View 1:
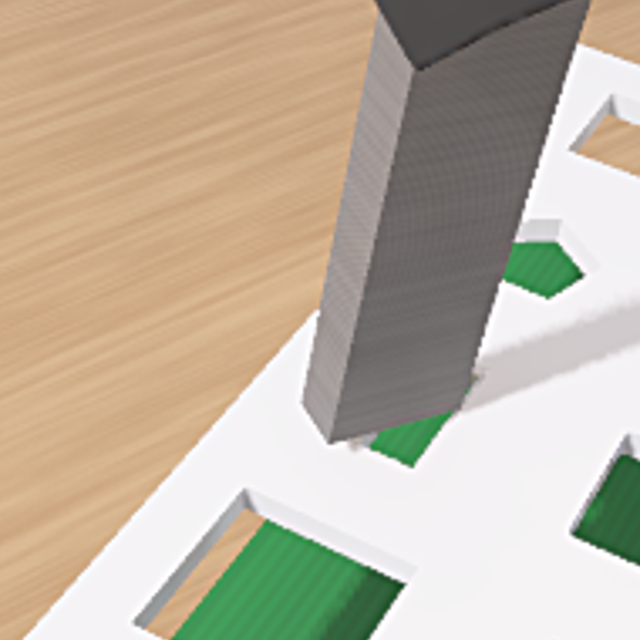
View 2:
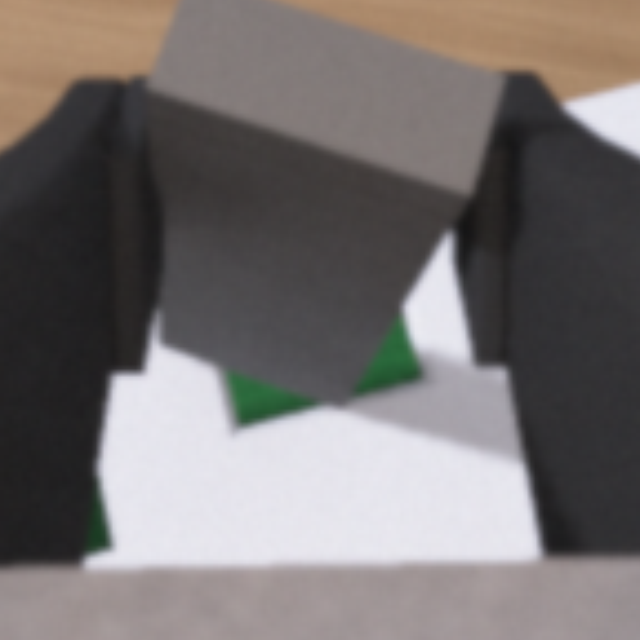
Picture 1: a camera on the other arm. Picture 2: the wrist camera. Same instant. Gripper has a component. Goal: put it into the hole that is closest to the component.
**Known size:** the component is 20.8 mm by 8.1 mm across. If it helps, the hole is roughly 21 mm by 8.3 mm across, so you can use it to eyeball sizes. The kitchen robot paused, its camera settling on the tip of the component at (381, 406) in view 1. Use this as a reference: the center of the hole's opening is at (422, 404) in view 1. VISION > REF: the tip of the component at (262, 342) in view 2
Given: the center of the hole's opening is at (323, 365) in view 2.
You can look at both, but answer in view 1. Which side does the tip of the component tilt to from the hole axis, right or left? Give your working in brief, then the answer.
Tip at (381, 406)
50 mm back along its center line: (465, 85)
If it were straight, that would be at (415, 82)
The difference has a component of 49.5 px right
At about 9.2 px/mm, that's 49.5 / 9.2 = 5.4 mm
Its back end leans asin(5.4 / 50) = 6° that way, so its tip points left
Answer: left
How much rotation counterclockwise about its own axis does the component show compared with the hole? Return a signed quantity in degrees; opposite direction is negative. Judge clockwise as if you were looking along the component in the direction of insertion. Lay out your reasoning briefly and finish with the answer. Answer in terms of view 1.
Across its tip, its midline runs from (314, 424) to (446, 388)
Matched to the hole, that would run from (344, 450) to (416, 364)
So it's rolled about 33° clockwise
Answer: -33
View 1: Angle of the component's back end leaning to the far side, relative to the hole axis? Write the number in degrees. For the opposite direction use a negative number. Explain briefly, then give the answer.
If it were straight, the component would be seen about 45° from end-on
It's seen about 46° from end-on
Its back end leans 46 - 45 = 1° to the far side, so its tip points to the near side
Answer: +1
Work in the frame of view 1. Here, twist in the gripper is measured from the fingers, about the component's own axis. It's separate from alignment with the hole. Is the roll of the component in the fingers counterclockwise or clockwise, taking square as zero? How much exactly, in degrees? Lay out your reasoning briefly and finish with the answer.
Across its tip, its midline runs from (314, 424) to (446, 388)
Square in the fingers, that would run from (329, 441) to (430, 373)
So it's rolled about 19° clockwise
Answer: clockwise, 19 degrees
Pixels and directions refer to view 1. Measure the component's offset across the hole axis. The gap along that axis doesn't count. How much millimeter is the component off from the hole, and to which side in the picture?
5.4 mm to the left
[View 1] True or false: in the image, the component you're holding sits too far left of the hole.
True
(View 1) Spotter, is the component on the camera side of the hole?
Yes
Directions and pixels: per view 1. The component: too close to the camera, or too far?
Too close
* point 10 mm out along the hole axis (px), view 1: (429, 351)
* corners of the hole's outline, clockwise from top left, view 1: (429, 349), (481, 370), (413, 463), (359, 439)
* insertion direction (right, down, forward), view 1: [-0.09, 0.64, 0.76]
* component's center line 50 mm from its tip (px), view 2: (288, 238)
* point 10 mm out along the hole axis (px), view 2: (322, 342)
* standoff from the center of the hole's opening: 2.7 mm
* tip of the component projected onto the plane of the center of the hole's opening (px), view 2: (263, 348)
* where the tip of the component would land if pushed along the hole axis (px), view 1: (380, 420)
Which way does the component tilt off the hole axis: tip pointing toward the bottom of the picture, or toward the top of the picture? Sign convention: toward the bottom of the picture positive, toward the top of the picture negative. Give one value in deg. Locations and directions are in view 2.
-4
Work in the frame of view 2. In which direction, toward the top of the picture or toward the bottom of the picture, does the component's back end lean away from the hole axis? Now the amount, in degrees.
down, 4 degrees
